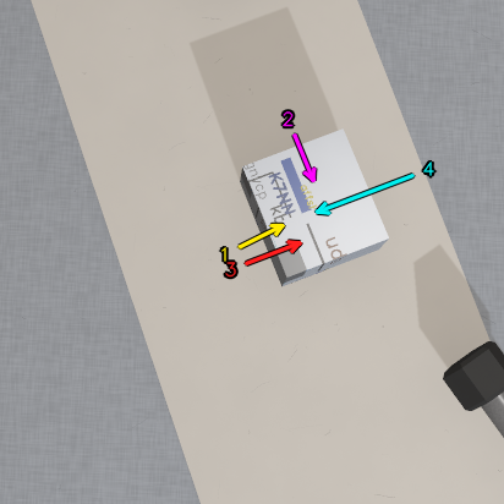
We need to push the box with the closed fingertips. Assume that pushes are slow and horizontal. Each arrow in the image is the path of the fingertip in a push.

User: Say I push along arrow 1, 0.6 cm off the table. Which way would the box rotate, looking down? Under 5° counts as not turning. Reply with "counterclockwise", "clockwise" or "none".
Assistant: none
